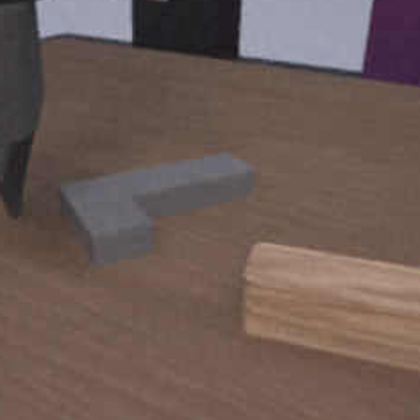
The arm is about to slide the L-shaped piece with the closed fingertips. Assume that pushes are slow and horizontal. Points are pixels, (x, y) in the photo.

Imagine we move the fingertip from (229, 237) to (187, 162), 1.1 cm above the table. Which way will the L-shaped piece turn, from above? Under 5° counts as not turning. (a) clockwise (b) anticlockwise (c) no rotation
b
